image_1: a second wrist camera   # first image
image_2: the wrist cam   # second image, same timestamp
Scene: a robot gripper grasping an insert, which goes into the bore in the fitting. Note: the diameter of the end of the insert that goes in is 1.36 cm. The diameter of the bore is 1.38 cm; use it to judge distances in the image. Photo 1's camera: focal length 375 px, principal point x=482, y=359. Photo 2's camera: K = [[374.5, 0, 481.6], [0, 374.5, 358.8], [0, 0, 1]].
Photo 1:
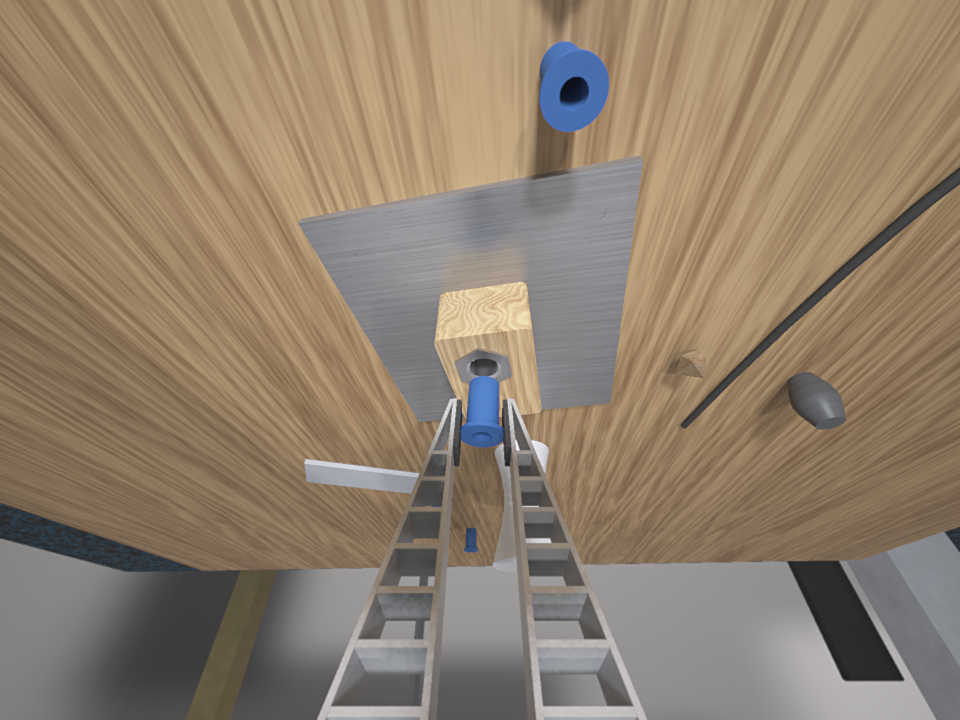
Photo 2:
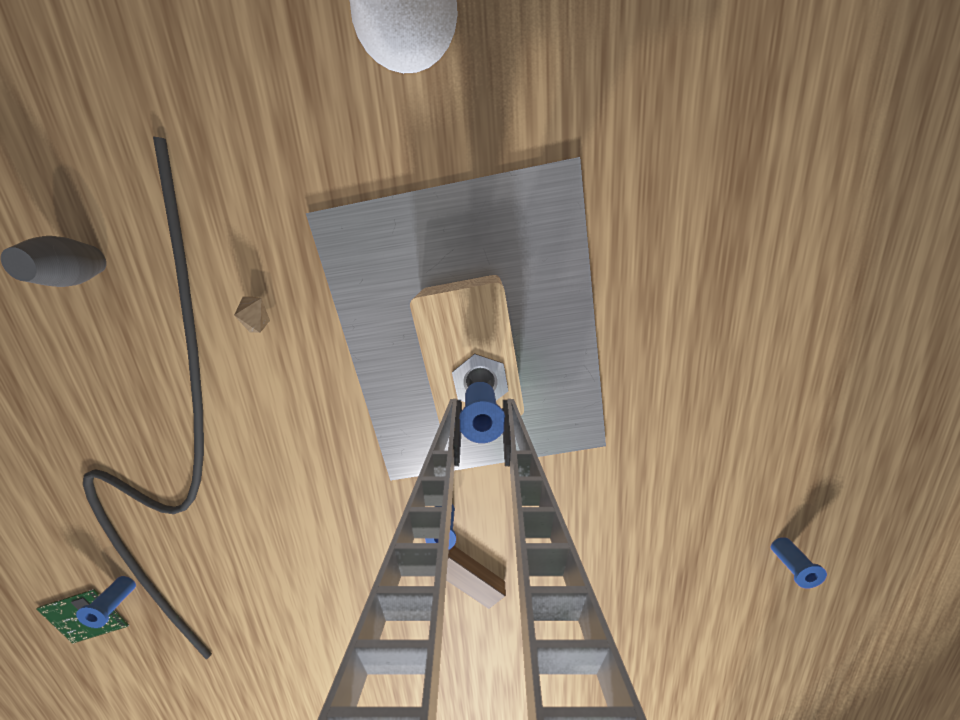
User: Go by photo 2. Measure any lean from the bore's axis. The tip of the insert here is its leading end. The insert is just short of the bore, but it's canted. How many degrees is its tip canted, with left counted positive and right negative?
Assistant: +2°
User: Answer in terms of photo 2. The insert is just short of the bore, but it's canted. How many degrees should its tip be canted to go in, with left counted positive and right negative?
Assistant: -2°
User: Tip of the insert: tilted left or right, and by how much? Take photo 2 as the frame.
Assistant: Left by 2°
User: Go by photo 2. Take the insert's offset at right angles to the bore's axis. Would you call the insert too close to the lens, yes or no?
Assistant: No
